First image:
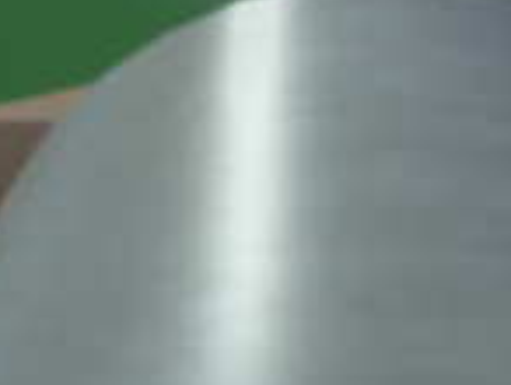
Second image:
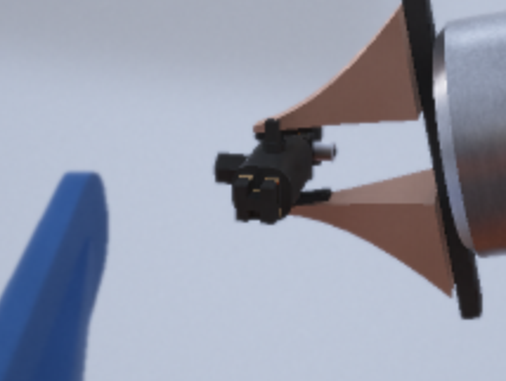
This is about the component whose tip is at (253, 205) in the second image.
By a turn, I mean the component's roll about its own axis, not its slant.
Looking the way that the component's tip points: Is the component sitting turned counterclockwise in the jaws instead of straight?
yes

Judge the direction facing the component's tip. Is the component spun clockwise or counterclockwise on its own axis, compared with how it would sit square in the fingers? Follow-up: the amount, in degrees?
clockwise, 13.5°

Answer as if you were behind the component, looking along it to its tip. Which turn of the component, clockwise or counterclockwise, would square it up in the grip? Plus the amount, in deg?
clockwise, 13.5°

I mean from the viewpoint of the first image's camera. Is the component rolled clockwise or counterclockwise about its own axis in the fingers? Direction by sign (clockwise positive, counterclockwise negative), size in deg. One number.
-13.5
